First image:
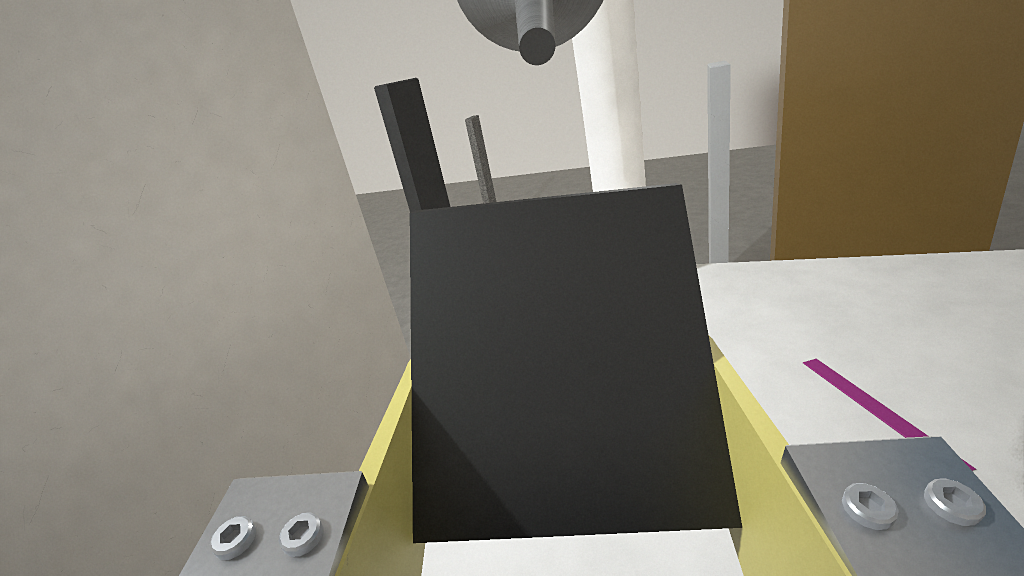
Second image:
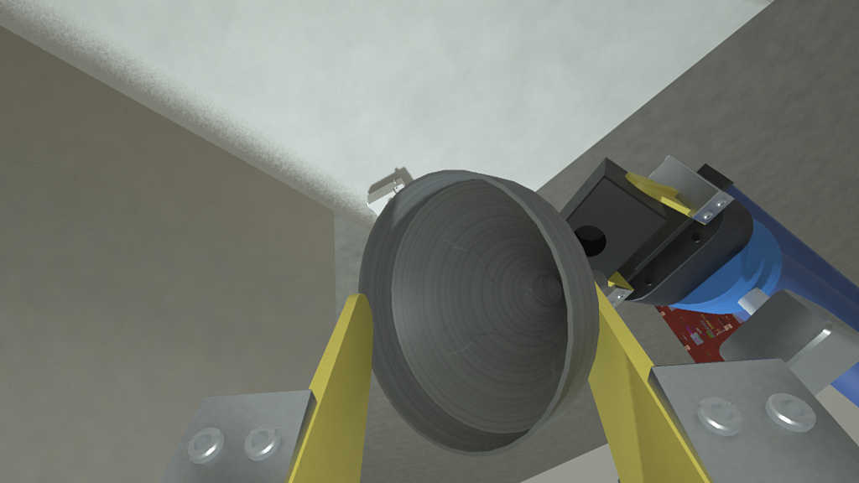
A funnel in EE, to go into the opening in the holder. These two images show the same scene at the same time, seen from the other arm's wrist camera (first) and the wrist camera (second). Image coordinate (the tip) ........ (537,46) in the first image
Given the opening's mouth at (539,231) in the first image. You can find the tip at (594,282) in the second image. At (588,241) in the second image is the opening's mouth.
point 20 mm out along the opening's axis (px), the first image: (532,150)
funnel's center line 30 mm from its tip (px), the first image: (533,3)
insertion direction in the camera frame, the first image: [0.07, 0.96, -0.26]
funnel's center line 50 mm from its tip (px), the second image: (512,296)
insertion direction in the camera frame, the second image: [0.40, -0.32, 0.86]
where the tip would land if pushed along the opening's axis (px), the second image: (598,239)
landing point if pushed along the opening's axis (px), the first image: (554,225)

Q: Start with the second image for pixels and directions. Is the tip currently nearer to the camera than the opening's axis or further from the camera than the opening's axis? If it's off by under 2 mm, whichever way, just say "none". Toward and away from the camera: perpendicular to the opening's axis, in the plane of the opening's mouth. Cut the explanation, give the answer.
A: none

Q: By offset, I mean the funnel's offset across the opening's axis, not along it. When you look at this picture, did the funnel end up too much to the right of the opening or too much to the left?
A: right

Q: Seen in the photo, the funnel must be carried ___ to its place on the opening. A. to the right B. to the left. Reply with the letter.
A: B

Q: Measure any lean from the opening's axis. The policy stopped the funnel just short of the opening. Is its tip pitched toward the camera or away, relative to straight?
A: Its tip is pitched away from the camera.

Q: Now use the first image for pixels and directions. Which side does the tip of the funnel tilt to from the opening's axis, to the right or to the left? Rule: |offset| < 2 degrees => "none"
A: none
